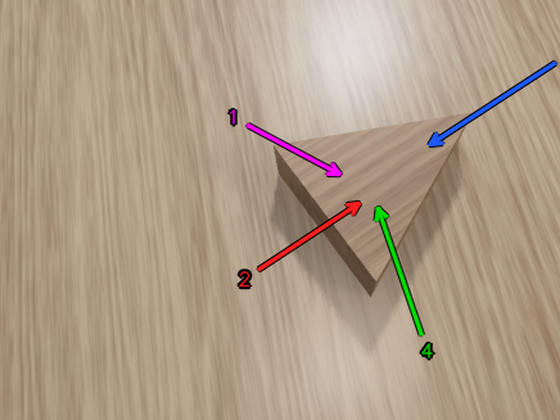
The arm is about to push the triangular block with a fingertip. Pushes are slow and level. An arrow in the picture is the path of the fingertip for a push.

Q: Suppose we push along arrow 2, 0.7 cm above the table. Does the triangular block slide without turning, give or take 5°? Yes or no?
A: Yes
